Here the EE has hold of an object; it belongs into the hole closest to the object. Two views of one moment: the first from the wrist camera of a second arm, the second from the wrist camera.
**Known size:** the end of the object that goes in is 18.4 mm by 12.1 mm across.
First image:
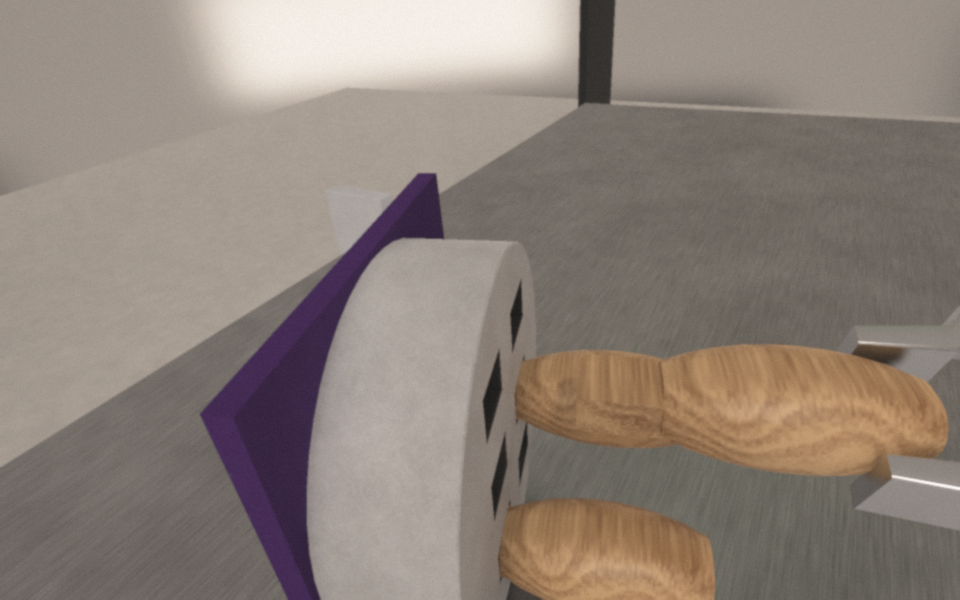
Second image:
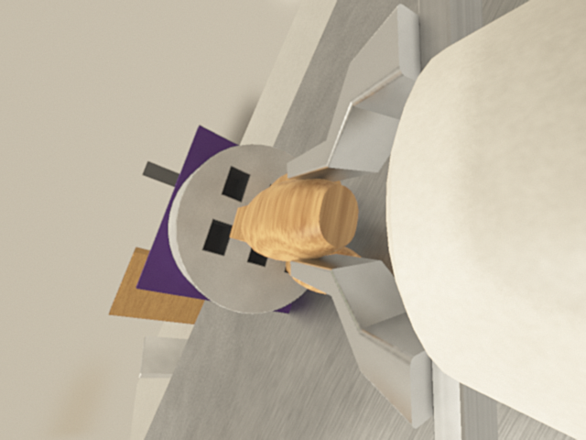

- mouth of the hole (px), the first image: [493, 394]
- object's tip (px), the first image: [577, 391]
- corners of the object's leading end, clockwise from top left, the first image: [578, 359], [577, 385], [575, 425], [576, 397]
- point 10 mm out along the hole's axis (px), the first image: [529, 398]
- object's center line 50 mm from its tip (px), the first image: [769, 406]
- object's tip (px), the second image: [241, 225]
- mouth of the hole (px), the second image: [218, 237]
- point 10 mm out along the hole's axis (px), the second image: [223, 238]
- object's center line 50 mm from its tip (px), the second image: [284, 221]
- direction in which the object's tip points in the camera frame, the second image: [-0.56, 0.06, 0.83]
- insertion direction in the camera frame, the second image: [-0.54, 0.03, 0.84]
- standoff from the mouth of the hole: 21.8 mm
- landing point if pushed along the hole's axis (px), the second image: [229, 225]
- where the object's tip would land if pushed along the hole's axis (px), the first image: [501, 384]

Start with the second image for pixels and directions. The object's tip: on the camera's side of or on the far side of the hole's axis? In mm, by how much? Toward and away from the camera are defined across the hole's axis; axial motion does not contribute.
far side, 7.3 mm

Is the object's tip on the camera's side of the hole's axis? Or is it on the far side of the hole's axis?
far side

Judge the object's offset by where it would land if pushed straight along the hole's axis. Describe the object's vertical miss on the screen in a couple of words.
Too far up

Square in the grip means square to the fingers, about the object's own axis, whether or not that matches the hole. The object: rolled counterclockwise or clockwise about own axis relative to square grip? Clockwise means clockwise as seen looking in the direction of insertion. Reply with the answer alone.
clockwise

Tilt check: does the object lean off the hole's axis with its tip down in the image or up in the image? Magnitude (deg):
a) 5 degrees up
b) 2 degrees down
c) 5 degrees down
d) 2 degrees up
b

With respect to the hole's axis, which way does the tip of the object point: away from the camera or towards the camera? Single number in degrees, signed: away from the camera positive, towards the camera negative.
-1

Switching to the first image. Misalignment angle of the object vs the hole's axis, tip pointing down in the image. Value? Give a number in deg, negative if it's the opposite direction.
1

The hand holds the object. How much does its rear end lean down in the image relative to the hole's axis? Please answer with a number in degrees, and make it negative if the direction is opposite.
-1

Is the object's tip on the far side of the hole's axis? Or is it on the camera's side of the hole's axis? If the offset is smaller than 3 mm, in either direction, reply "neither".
far side
